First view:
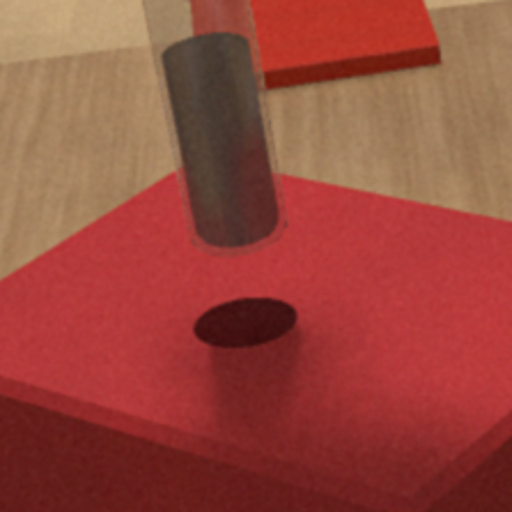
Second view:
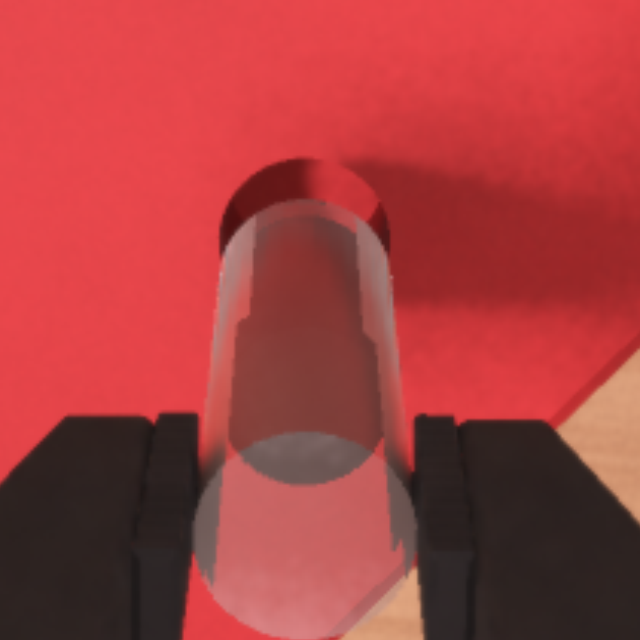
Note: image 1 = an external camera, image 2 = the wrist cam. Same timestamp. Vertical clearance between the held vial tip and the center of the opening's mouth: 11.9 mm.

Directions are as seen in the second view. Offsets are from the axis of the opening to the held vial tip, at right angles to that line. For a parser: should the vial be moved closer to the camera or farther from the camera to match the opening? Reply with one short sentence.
It should be moved farther from the camera.
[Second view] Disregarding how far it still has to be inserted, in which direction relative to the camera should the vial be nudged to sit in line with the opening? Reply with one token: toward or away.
away
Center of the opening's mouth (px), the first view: [245, 322]
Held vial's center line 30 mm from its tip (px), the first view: [196, 4]
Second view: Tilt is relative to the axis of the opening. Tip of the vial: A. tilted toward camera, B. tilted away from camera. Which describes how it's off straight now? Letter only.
A
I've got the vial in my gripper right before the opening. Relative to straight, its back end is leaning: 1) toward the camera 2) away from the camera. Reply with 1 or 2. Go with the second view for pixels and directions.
2
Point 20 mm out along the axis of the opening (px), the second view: [302, 325]
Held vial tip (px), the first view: [239, 235]
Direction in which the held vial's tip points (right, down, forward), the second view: [-0.04, -0.23, 0.97]
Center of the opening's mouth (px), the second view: [304, 241]
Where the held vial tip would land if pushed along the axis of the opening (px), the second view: [306, 229]
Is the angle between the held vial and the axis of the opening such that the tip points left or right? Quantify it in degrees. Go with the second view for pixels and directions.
0 degrees
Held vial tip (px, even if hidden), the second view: [305, 276]
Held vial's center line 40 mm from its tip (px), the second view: [305, 515]
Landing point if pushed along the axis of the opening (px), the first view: [252, 321]
